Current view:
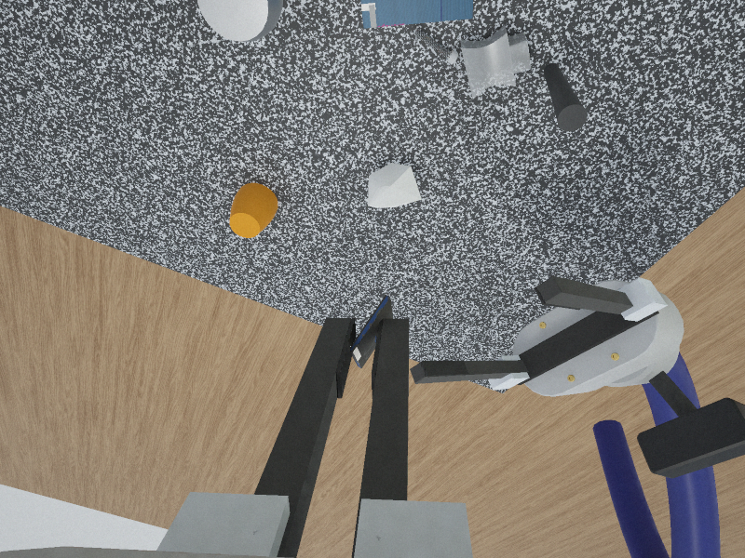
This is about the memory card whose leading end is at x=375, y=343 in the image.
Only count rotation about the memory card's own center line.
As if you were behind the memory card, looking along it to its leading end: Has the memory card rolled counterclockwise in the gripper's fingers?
No

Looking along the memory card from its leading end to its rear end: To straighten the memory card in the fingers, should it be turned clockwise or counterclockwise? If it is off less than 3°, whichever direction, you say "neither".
Clockwise
